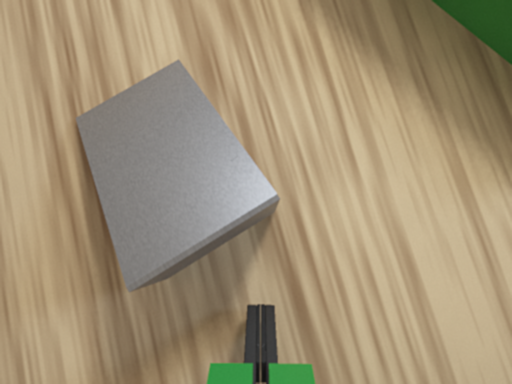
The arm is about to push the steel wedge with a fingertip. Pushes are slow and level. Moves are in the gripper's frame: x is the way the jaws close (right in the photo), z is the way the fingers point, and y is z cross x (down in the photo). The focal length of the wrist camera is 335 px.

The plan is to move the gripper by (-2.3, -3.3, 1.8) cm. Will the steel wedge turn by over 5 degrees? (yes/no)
no
